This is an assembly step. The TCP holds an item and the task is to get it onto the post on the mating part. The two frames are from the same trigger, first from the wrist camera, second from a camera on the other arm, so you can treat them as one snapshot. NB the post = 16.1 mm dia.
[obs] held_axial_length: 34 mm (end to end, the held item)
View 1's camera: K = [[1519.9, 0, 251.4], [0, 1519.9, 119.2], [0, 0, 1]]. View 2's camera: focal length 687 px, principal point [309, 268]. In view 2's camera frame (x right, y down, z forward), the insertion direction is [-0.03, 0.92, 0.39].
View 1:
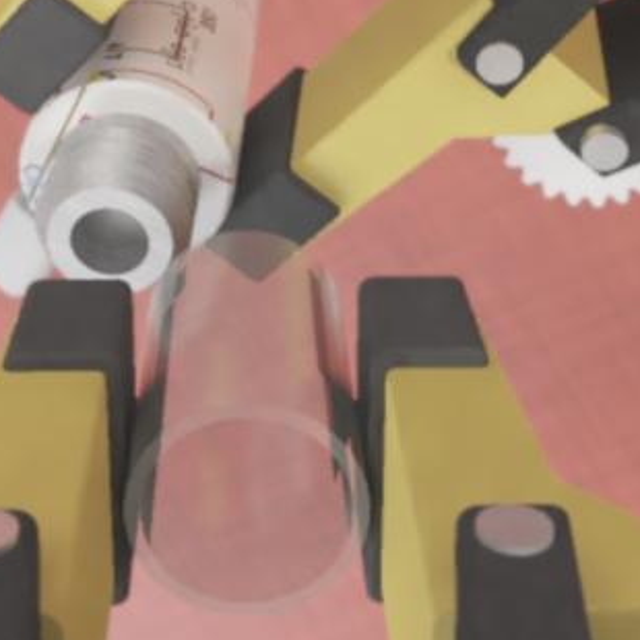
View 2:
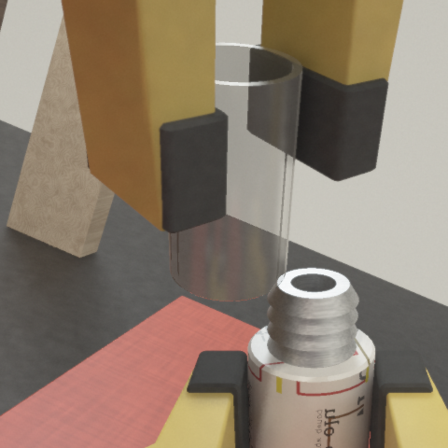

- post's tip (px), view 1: [109, 242]
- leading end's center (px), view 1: [245, 318]
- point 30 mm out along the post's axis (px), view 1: [56, 441]
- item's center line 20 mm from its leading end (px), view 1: [246, 421]
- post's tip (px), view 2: [313, 282]
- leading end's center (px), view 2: [228, 268]
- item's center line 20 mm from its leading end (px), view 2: [231, 155]
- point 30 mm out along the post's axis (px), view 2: [318, 107]
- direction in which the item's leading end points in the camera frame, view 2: [-0.09, 0.83, 0.55]
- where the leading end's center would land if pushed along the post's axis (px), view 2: [229, 292]
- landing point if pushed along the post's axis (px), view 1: [248, 293]

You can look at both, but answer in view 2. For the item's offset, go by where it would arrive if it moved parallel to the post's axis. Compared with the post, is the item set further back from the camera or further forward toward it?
Further forward

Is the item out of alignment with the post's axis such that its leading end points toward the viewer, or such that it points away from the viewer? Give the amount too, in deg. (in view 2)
away, 10.4°

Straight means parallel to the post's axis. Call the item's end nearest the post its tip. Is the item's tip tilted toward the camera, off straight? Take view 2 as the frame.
No.

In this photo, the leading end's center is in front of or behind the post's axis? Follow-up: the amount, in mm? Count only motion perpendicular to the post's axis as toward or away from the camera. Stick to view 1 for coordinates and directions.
behind, 3.0 mm

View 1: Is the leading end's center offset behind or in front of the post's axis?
behind
